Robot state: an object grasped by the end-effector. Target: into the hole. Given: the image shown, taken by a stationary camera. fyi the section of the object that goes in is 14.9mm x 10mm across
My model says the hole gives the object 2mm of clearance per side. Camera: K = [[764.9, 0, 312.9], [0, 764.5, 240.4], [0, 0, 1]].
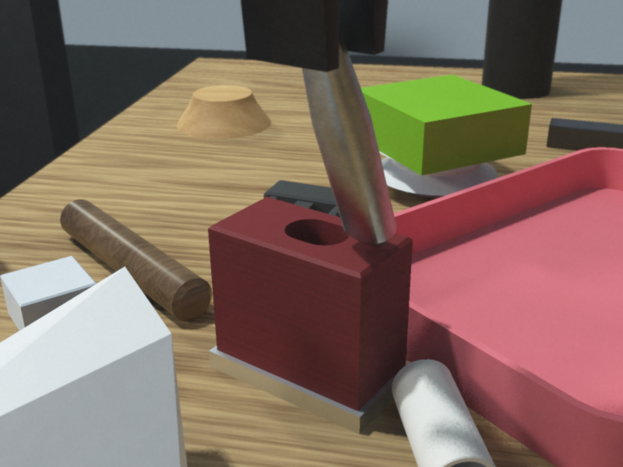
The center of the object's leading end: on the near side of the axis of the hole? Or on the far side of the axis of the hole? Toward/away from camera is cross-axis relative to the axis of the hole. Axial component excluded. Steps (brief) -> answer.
Leading end at [372, 237], hole at [316, 231]
Gap along the axis ≈ 2.8 mm
Pushed straight in, it lands at [372, 246]
Its miss has a component of 14.1 px to the near side
Scale that way ≈ 1.64 px/mm
Offset = 14.1 / 1.64 = 8.6 mm
=> near side

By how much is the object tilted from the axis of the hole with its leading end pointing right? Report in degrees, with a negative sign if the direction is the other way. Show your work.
Leading end at [372, 237]
30 mm back along its center line: [349, 150]
If it were straight, that would be at [375, 127]
The difference has a component of 27.0 px left
At about 4.16 px/mm, that's 27.0 / 4.16 = 6.5 mm
Its rear end leans asin(6.5 / 30) = 13° that way, so its leading end points right
=> +13

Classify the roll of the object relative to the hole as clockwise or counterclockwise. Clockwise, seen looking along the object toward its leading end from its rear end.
clockwise

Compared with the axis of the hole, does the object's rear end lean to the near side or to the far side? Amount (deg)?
near side, 20°
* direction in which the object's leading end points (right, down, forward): [0.24, 0.68, 0.70]
